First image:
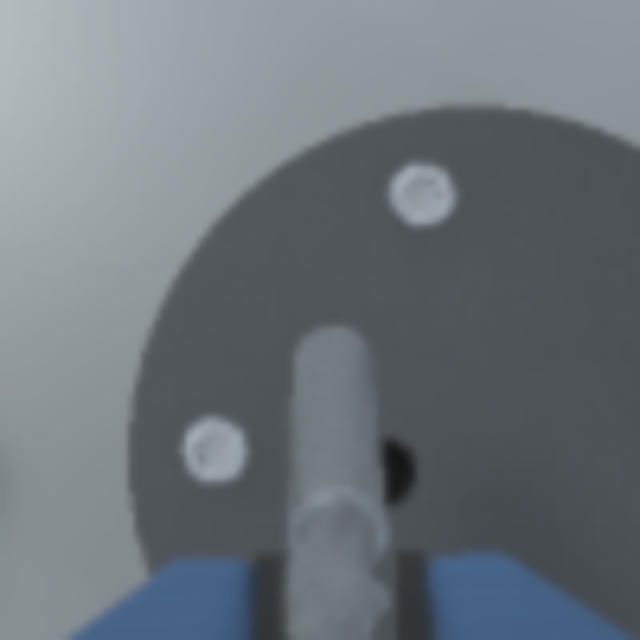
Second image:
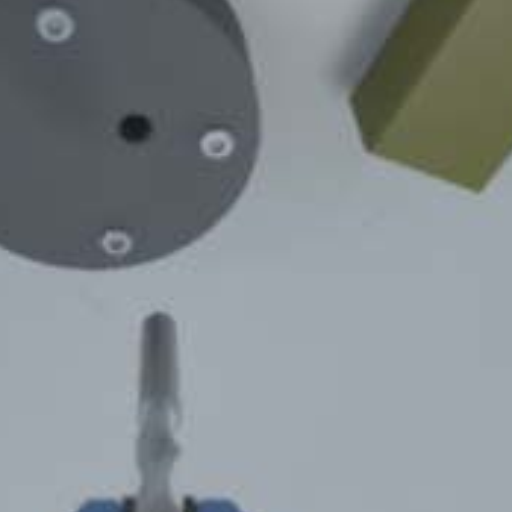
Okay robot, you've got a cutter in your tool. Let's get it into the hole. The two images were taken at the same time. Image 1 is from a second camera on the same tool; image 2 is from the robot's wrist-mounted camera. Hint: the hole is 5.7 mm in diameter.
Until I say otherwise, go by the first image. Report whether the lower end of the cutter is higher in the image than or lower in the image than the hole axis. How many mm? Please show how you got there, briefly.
Leading end at [333, 361], hole at [383, 473]
Gap along the axis ≈ 41.9 mm
Pushed straight in, it lands at [344, 380]
Its miss has a component of 92.3 px toward the top of the picture
Scale that way ≈ 11.54 px/mm
Offset = 92.3 / 11.54 = 8.0 mm
Final answer: 8.0 mm higher

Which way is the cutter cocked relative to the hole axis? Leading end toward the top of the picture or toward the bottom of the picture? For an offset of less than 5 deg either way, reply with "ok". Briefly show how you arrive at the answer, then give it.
Leading end at [333, 361]
30 mm back along its center line: [337, 548]
If it were straight, that would be at [321, 338]
The difference has a component of 209.4 px toward the bottom of the picture
At about 19.24 px/mm, that's 209.4 / 19.24 = 10.9 mm
Its back end leans asin(10.9 / 30) = 21° that way, so its leading end points toward the top of the picture
Final answer: up

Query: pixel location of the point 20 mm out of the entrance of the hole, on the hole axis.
[383, 477]

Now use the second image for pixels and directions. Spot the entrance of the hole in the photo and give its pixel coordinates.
[134, 129]

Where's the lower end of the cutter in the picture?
[158, 327]

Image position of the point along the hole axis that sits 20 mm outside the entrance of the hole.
[135, 197]

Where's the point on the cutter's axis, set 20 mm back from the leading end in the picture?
[158, 387]

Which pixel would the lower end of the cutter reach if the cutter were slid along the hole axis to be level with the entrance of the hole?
[153, 167]

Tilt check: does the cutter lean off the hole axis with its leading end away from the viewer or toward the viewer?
away

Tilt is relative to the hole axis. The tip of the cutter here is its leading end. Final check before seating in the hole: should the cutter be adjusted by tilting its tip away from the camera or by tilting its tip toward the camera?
It should be adjusted by tilting its tip 21° toward the camera.
